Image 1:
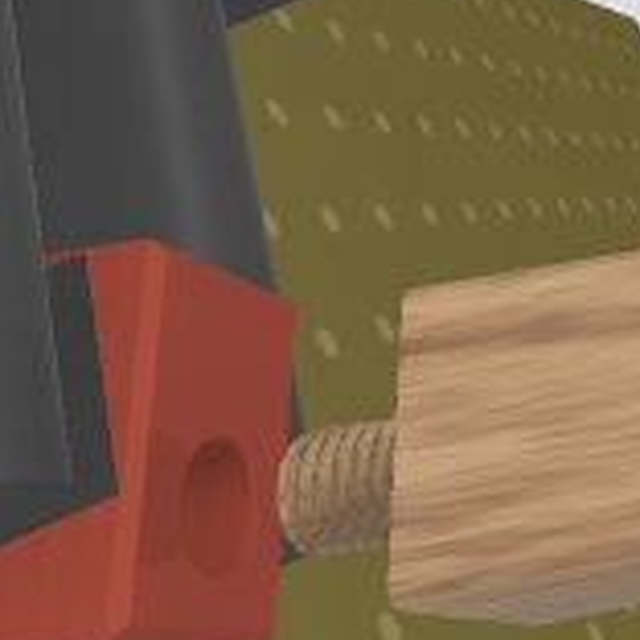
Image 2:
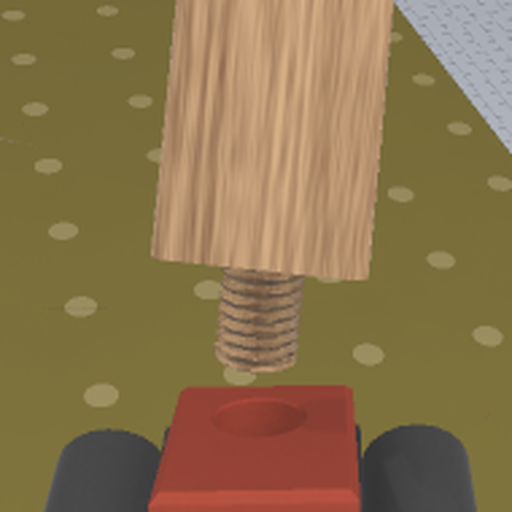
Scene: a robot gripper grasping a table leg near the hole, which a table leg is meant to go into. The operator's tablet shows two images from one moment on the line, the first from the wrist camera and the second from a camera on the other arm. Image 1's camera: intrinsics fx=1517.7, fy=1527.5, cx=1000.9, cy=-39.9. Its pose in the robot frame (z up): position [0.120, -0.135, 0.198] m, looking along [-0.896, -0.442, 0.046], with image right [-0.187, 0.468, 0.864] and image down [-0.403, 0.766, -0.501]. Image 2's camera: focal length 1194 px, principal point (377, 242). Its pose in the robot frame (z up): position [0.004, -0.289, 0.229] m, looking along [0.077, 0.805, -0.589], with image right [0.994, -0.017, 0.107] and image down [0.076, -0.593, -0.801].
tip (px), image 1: (311, 493)
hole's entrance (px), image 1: (220, 506)
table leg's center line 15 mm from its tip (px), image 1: (480, 461)
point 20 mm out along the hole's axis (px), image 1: (458, 467)
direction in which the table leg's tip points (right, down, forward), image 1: [-0.97, 0.22, 0.13]
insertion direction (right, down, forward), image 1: [-0.99, 0.17, 0.03]
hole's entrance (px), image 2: (259, 416)
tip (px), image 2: (255, 358)
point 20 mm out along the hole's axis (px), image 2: (255, 257)
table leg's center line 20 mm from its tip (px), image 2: (271, 195)
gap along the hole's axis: 7.5 mm
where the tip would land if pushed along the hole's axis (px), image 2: (257, 416)
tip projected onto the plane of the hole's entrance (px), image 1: (222, 508)

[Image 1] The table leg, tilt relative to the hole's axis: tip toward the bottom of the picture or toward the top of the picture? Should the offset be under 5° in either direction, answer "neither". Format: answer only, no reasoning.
neither

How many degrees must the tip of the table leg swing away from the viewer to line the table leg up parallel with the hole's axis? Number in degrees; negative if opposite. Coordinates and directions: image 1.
-6.3

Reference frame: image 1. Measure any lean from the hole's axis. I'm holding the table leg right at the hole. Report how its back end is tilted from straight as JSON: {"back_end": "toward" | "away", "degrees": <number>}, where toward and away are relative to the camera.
{"back_end": "toward", "degrees": 6.3}

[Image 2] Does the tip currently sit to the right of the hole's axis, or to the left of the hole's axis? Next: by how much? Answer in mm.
0.2 mm left
